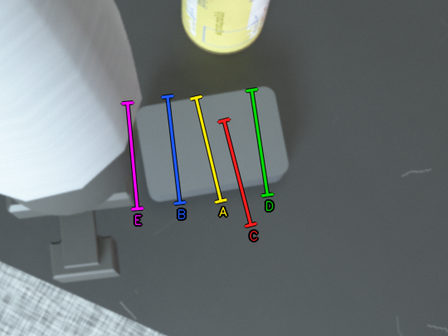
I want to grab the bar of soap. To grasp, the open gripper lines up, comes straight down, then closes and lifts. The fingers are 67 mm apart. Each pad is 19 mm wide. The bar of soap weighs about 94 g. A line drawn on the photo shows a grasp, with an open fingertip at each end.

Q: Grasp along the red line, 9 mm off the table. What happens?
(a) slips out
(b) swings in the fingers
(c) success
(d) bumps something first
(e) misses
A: d
